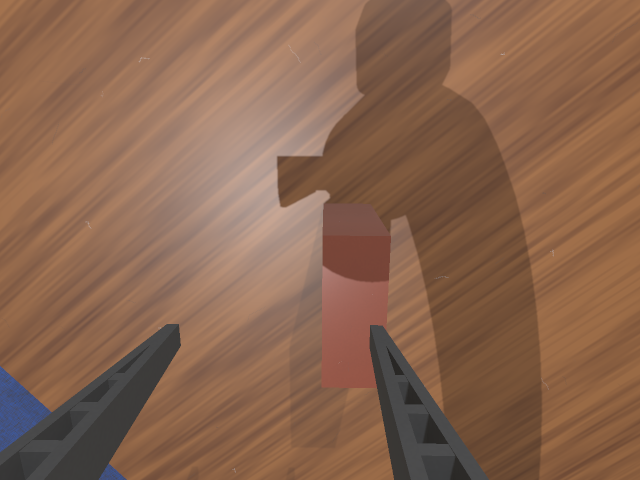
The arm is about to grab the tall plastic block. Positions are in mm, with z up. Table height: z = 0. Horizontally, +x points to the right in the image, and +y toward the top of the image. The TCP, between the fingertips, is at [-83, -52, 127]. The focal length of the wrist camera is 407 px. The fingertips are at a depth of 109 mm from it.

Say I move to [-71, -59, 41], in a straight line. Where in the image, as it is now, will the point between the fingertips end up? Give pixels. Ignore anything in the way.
[321, 262]

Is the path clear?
No

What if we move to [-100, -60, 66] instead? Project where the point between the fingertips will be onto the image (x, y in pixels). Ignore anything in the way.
[252, 281]

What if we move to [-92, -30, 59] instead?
[269, 209]

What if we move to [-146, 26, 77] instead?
[100, 56]

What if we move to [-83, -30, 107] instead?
[280, 237]

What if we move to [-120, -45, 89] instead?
[181, 265]

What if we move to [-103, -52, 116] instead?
[208, 317]

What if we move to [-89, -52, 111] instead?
[258, 311]

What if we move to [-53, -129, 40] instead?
[354, 390]
